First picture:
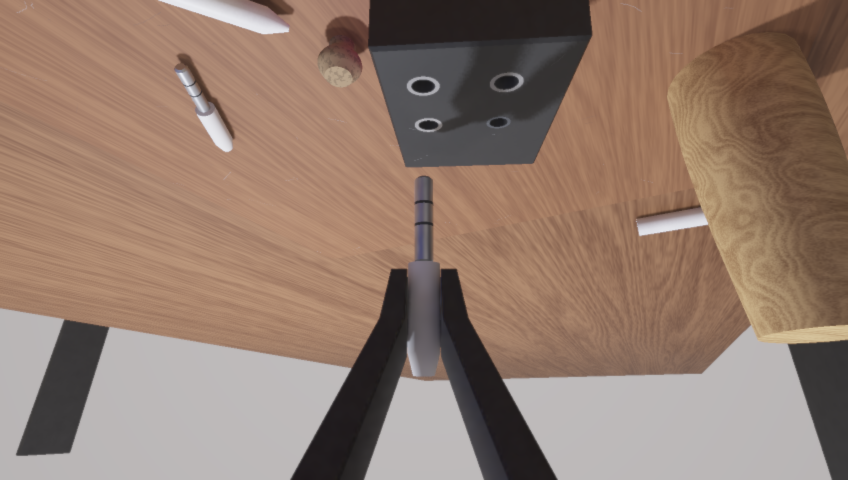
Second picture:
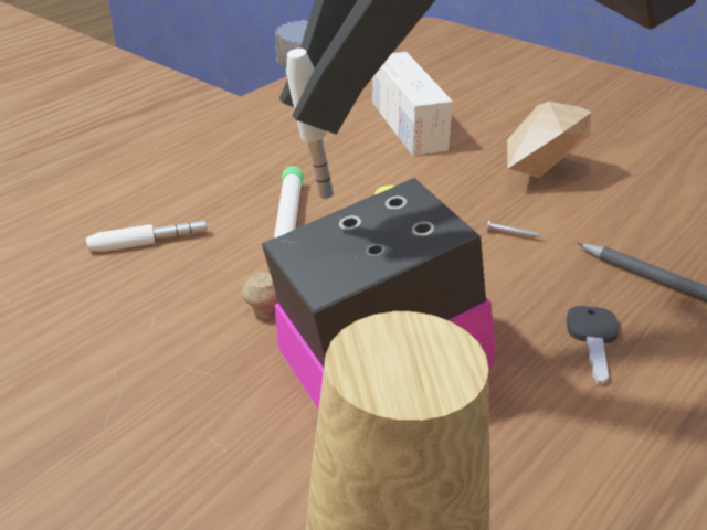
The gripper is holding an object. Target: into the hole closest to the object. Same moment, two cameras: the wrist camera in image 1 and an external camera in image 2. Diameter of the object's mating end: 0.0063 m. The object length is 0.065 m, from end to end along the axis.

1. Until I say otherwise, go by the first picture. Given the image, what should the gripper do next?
Move the object 1.6 mm right and 7.1 mm towards the camera. Then slide it straight in.
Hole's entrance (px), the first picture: (428, 125)
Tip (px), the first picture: (423, 178)
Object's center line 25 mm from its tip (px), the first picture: (423, 248)
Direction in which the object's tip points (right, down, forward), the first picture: [0.00, -0.97, 0.22]
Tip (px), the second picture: (326, 196)
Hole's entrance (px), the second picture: (350, 222)
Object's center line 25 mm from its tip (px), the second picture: (316, 145)
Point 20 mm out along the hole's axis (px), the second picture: (342, 184)
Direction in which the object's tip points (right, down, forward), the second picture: [0.15, 0.76, 0.63]
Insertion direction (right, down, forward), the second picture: [0.16, 0.76, 0.63]
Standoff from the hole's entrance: 16.2 mm
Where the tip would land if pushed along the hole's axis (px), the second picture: (333, 226)
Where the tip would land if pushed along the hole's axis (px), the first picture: (423, 134)
